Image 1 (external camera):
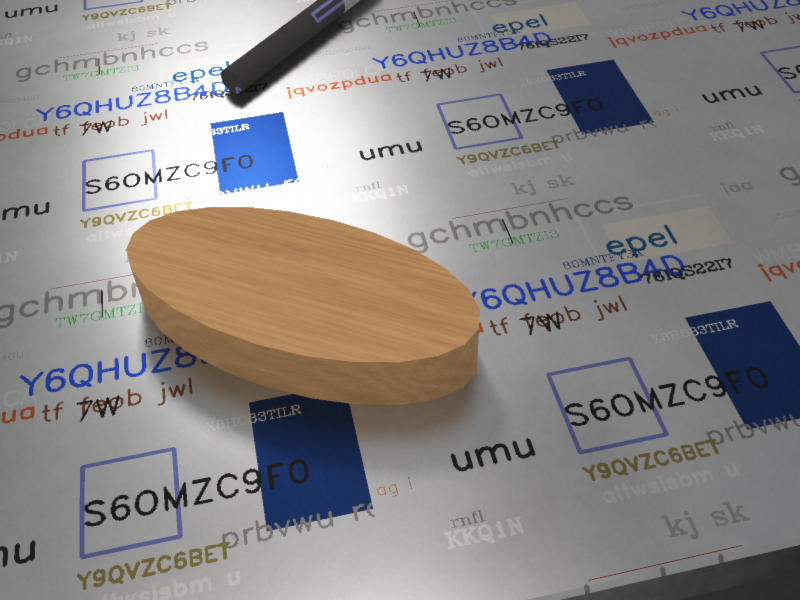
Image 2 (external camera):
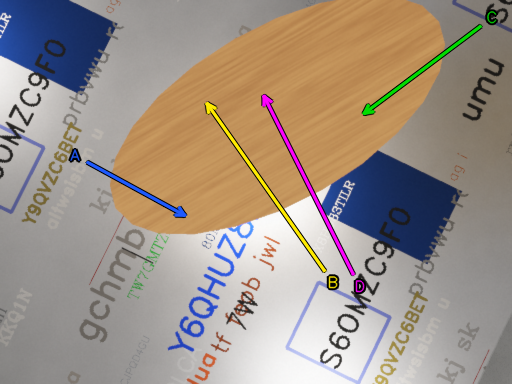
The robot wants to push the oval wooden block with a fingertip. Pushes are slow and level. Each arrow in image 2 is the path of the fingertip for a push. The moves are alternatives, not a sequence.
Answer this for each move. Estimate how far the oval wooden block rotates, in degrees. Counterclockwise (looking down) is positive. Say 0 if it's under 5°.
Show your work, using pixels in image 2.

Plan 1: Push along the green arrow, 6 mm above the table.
Center of mass: (276, 120)
Path: (480, 26) to (364, 113)
Looking along the push, its line passes 23 mm left of the center of mass.
Pushing on the left turns it clockwise.
Answer: -8

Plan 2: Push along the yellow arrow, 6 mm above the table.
Center of mass: (276, 120)
Path: (324, 270) to (207, 103)
Looking along the push, its line passes 22 mm left of the center of mass.
Pushing on the left turns it clockwise.
Answer: -40
